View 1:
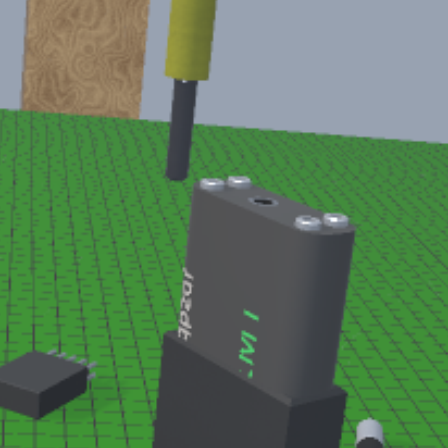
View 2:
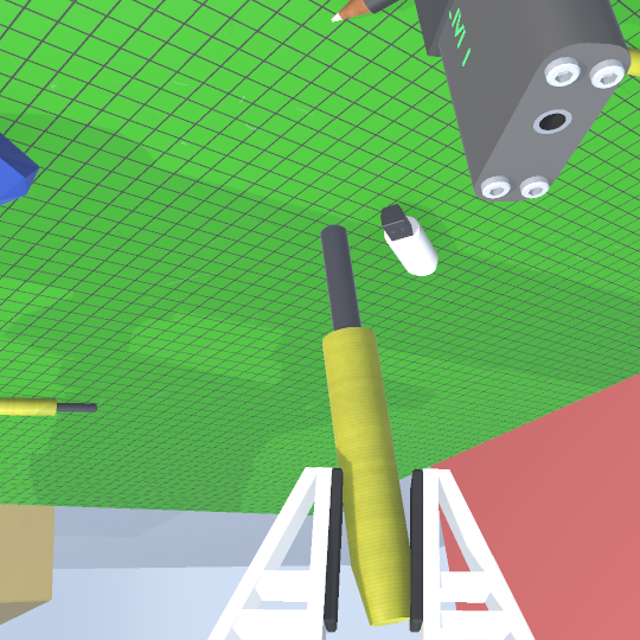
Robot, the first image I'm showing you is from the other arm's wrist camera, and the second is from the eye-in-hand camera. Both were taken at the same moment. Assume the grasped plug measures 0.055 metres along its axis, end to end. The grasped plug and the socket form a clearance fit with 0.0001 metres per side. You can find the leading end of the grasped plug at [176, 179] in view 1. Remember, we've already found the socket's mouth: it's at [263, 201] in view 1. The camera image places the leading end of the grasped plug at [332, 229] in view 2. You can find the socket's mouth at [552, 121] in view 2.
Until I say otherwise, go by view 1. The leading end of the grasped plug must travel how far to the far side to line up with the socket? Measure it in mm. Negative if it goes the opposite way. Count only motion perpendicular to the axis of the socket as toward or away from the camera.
32.4
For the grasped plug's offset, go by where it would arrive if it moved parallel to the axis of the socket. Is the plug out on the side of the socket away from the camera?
No
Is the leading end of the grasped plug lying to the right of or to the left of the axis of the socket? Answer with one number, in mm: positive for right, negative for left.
-16.6
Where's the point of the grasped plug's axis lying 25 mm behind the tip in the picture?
[190, 35]
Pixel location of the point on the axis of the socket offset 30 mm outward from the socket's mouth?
[281, 52]
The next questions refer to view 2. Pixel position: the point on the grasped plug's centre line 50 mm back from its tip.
[383, 577]
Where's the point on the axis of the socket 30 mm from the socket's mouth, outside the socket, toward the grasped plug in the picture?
[605, 292]
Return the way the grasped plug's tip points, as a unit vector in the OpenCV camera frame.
[-0.18, -0.85, 0.49]
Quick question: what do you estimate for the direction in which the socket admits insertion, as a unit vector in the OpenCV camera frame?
[-0.18, -0.85, 0.49]
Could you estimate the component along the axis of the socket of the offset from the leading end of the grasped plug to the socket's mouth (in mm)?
10.5 mm
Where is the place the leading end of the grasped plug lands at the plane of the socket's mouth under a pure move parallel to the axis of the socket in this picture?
[324, 172]
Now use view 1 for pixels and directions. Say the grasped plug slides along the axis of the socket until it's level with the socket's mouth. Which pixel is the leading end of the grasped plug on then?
[170, 236]
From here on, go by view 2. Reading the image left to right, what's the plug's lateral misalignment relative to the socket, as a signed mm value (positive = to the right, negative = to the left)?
-36.4 mm
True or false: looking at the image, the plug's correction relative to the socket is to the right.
True
